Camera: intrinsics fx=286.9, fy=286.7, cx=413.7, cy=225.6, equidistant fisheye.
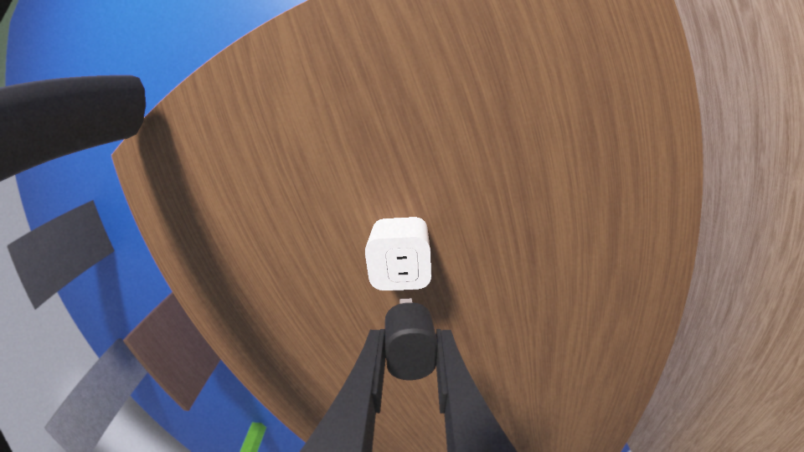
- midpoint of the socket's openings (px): [402, 265]
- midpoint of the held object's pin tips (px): [405, 309]
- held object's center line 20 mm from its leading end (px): [408, 332]
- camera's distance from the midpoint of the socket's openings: 20.1 cm
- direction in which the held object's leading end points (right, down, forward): [-0.09, -0.31, 0.95]
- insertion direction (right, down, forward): [0.00, -0.36, 0.93]
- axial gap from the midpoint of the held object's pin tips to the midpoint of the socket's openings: 51.2 mm
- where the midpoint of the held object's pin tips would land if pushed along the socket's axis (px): [407, 263]
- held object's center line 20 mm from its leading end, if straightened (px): [404, 334]
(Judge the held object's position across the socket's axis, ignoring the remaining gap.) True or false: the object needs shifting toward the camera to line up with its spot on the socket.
False
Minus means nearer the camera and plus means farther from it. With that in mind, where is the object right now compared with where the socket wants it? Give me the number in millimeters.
-1.8 mm
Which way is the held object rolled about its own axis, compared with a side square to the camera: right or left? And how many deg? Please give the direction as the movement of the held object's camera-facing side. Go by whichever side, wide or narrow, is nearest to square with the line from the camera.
4.7 degrees right
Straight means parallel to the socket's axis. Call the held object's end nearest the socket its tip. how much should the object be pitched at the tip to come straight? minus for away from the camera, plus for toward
+3.4°
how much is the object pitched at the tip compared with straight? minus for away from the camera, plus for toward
-3.4°
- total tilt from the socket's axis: 6.2 degrees
